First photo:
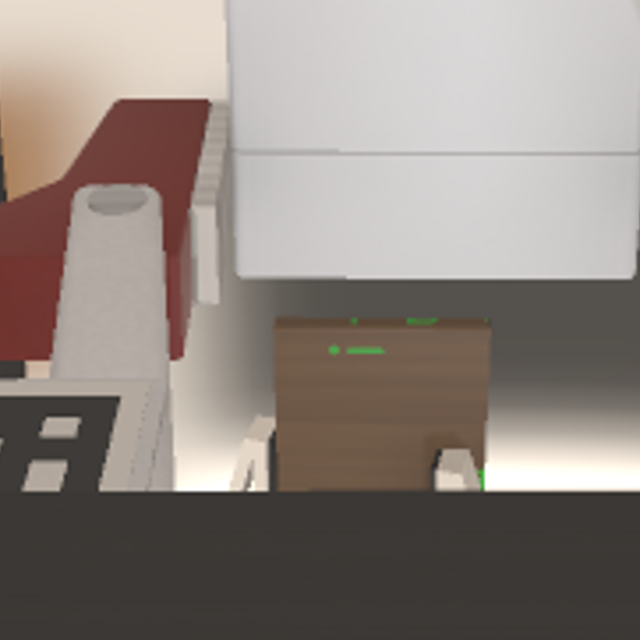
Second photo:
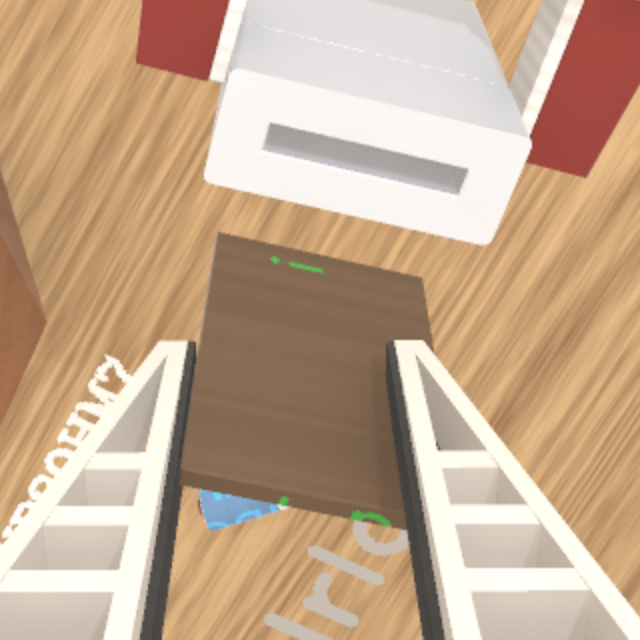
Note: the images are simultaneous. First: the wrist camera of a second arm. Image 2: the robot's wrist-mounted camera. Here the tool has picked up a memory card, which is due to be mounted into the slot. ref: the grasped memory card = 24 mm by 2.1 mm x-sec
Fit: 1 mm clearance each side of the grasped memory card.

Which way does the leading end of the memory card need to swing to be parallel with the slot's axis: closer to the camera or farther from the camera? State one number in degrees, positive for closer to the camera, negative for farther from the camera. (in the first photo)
0

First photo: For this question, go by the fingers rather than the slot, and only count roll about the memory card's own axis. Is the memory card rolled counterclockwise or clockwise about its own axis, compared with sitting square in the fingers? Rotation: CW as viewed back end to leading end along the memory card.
Clockwise

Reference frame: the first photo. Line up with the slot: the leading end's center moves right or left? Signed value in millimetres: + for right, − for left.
+5.0

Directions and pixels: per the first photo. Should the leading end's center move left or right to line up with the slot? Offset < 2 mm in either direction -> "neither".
Right

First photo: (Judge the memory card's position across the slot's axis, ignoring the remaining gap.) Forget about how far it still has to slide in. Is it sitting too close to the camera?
No

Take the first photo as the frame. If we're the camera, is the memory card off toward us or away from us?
away from us
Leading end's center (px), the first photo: (381, 322)
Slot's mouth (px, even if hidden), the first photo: (429, 231)
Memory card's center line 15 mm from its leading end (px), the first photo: (380, 431)
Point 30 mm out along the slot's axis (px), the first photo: (424, 463)
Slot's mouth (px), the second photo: (365, 160)
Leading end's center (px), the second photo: (318, 260)
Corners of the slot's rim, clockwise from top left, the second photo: (270, 123), (468, 170), (458, 196), (262, 151)
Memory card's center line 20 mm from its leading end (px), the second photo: (319, 394)
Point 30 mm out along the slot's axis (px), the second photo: (381, 325)
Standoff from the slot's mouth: 15.1 mm
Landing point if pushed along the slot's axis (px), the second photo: (318, 186)
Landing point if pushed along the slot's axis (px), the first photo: (382, 204)

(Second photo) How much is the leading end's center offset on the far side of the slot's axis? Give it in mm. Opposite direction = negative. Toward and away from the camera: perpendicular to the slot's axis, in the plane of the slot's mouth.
+3.7
